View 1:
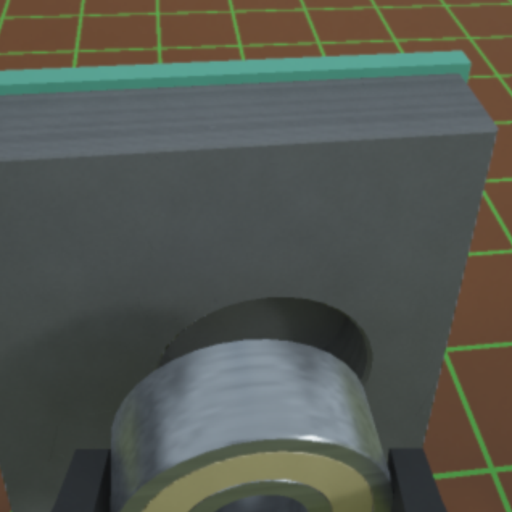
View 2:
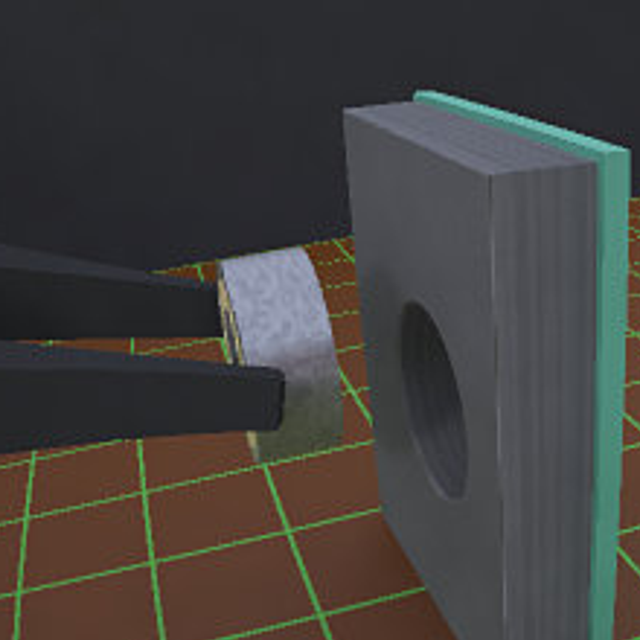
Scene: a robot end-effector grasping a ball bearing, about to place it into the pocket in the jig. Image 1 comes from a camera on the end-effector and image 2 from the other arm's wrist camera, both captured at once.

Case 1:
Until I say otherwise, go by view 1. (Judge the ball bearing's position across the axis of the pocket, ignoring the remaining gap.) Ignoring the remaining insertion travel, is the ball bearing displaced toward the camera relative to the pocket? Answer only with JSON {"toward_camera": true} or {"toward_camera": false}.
{"toward_camera": true}
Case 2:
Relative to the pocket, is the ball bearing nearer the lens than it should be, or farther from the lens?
Nearer
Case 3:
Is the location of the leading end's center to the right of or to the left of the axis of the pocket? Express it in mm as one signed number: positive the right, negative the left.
-5.6
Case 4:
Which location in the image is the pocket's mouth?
[264, 377]
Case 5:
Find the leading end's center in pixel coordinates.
[241, 428]
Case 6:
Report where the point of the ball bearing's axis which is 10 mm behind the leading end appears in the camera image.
[249, 481]
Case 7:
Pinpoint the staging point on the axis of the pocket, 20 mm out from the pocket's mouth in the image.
[279, 464]
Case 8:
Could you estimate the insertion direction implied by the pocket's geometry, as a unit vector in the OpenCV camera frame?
[-0.16, -0.57, 0.81]
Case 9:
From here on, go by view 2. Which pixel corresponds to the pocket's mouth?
[428, 402]
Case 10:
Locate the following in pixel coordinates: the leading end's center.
[315, 347]
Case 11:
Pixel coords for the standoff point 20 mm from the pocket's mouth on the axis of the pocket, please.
[341, 422]
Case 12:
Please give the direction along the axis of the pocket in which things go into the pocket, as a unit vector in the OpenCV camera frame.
[0.92, -0.21, 0.34]
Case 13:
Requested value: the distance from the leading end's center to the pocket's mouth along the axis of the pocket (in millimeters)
22.1 mm
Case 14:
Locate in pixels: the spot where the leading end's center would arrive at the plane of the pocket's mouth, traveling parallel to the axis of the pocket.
[412, 328]
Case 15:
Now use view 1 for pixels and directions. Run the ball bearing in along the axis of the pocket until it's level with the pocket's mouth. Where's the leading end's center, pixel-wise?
[227, 329]
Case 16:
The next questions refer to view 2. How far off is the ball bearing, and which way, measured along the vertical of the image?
16.8 mm toward the top
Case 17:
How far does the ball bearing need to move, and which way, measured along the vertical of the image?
16.8 mm toward the bottom
